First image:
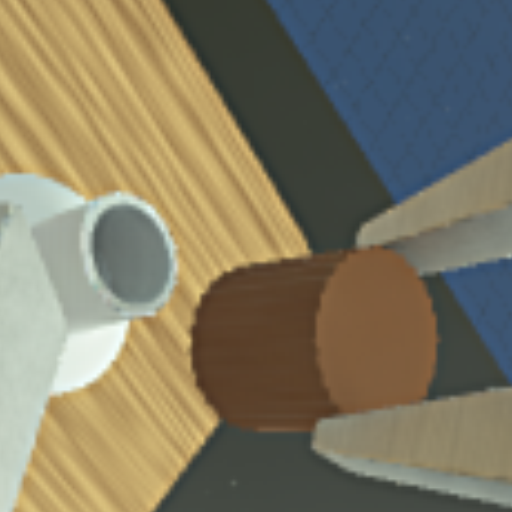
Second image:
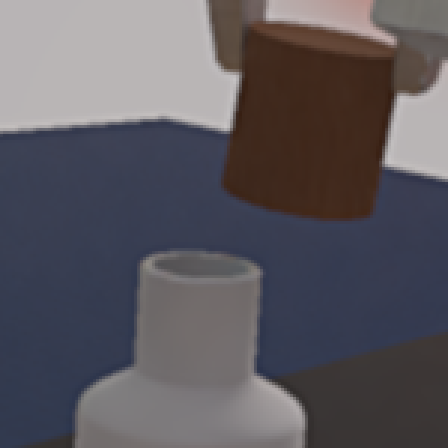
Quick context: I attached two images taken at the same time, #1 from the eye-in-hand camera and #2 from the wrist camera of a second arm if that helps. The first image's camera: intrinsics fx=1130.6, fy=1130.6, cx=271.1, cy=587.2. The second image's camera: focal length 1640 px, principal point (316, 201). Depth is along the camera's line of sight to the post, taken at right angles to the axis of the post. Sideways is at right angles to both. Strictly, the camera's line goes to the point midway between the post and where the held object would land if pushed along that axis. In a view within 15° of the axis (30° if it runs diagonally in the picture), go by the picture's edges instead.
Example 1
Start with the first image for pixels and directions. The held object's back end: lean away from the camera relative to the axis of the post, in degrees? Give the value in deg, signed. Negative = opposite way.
-4

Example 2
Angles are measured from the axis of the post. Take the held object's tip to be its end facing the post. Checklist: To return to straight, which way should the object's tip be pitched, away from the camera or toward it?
The tip should be pitched 4° toward the camera.

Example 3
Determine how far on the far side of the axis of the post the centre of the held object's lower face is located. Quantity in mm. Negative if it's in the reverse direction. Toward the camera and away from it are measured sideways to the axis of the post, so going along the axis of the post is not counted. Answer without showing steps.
10.2

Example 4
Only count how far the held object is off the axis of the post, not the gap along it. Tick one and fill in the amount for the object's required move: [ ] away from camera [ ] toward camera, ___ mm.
Toward camera, 10.2 mm

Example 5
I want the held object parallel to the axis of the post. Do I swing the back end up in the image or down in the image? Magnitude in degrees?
5° up

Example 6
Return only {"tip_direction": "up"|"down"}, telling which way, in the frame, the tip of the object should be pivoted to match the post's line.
{"tip_direction": "down"}

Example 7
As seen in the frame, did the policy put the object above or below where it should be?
Below

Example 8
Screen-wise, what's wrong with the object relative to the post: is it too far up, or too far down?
It's too far down on the screen.
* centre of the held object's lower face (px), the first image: (252, 349)
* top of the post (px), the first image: (132, 254)
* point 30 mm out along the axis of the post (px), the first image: (287, 203)
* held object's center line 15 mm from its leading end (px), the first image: (327, 343)
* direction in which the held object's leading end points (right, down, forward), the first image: [-0.68, -0.10, 0.73]
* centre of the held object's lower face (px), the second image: (297, 197)
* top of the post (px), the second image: (201, 265)
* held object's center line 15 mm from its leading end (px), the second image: (315, 100)
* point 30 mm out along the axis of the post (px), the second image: (215, 55)
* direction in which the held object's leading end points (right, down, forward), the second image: [-0.18, 0.95, 0.24]
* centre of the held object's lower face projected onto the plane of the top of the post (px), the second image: (293, 249)
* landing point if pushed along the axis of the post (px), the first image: (214, 357)

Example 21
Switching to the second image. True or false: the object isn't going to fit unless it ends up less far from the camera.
True

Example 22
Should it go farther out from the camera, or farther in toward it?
Farther in toward the camera, 14.4 mm.
